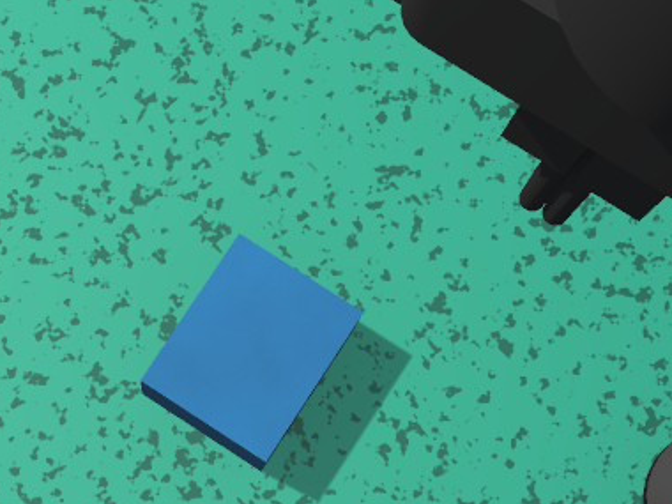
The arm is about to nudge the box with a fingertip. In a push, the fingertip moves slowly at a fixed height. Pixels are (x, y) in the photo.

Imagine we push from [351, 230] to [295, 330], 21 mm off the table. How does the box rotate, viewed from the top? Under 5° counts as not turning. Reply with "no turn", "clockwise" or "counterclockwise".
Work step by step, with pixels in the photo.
In the photo, it goes mostly down.
The center of mass is at [250, 354]. Projected to the push's height, it's at [251, 350].
The push's line passes right of the center of mass.
Pushing down, right of the center of mass, turns it clockwise.
Answer: clockwise
